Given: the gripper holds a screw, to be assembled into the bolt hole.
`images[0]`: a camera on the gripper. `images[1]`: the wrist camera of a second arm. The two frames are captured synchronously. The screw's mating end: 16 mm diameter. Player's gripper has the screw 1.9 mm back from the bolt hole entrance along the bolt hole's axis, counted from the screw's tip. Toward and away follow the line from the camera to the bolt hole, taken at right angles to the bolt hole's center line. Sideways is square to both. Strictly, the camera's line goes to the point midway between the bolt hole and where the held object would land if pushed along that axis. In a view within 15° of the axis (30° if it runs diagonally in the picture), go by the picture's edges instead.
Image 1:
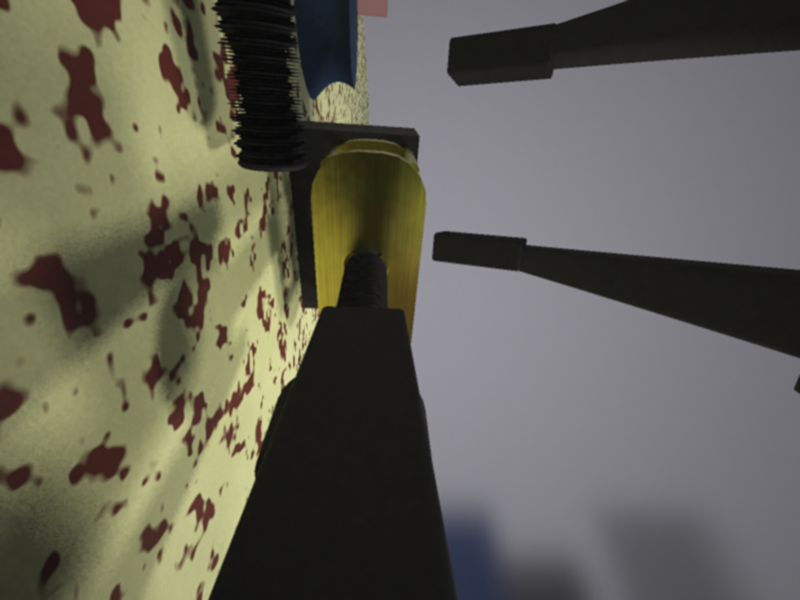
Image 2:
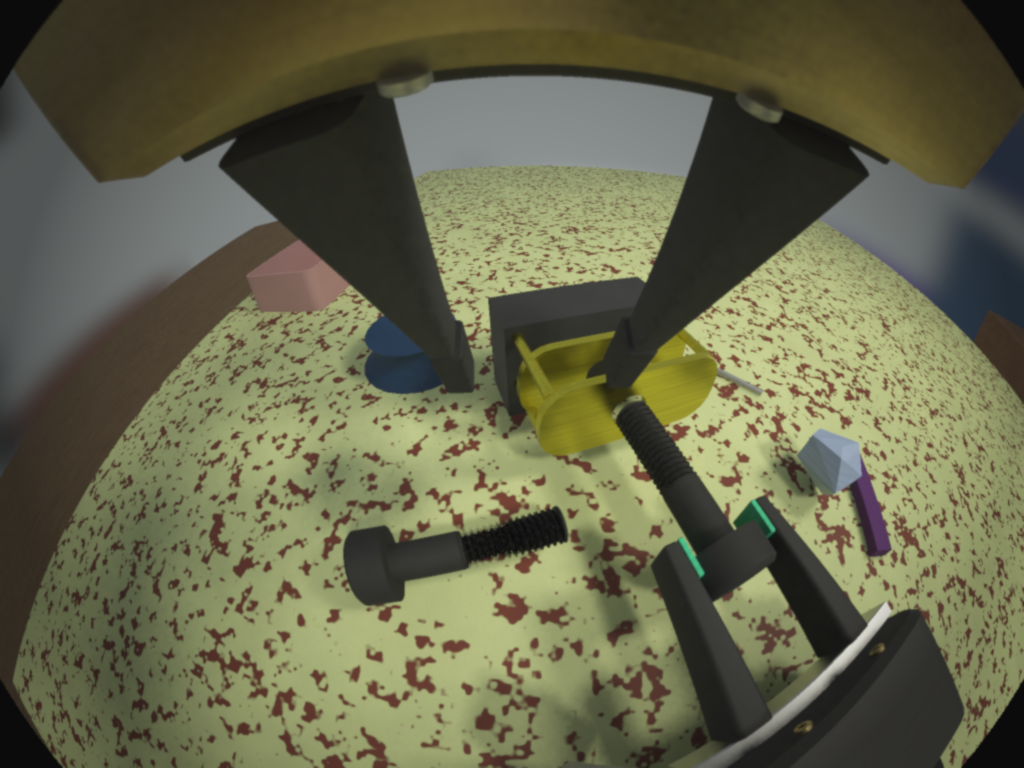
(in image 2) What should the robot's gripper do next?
It's lined up and straight, so guide it straight in.

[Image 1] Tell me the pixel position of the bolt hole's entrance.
[365, 268]

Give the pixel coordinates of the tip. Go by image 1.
[365, 270]

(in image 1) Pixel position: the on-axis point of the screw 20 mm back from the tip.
[362, 298]

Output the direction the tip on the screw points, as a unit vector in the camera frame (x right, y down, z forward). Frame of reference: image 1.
[-0.04, -0.52, 0.85]

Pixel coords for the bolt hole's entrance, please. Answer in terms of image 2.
[629, 410]

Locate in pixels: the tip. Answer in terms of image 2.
[631, 413]

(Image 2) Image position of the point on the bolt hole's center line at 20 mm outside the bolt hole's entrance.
[653, 444]

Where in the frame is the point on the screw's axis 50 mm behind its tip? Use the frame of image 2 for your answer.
[695, 510]

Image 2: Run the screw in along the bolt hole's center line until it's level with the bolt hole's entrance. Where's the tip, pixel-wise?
[629, 410]

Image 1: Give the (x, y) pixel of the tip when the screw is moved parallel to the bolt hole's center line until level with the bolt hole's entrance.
[365, 268]
